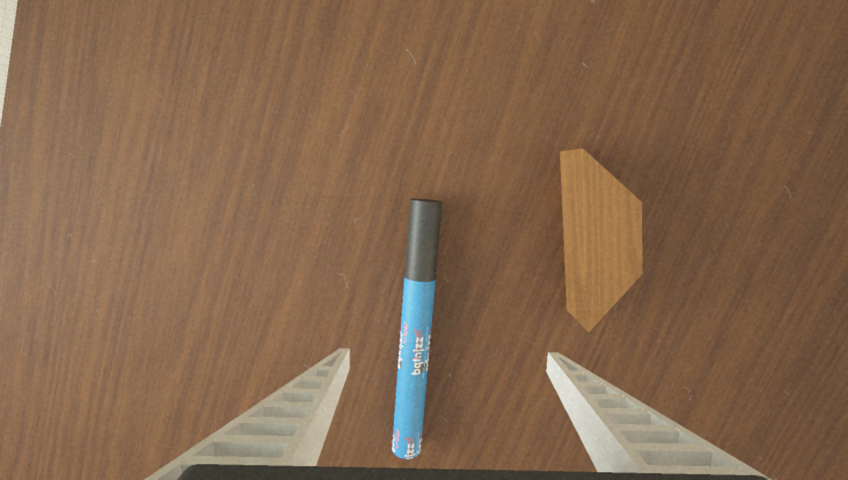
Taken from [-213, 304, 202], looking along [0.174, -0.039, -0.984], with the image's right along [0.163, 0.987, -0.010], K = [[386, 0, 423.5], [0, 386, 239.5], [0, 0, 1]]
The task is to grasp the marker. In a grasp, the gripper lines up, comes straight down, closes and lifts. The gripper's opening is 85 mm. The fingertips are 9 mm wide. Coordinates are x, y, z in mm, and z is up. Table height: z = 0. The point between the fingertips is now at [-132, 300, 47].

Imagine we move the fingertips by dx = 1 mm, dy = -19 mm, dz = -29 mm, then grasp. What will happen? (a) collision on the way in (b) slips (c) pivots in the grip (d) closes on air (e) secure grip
d

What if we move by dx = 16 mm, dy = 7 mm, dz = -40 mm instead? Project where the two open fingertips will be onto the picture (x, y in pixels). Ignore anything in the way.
[382, 348] and [539, 351]

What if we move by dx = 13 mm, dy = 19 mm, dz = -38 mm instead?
[404, 340] and [564, 343]

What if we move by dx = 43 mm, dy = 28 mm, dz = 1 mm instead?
[429, 437] and [621, 441]
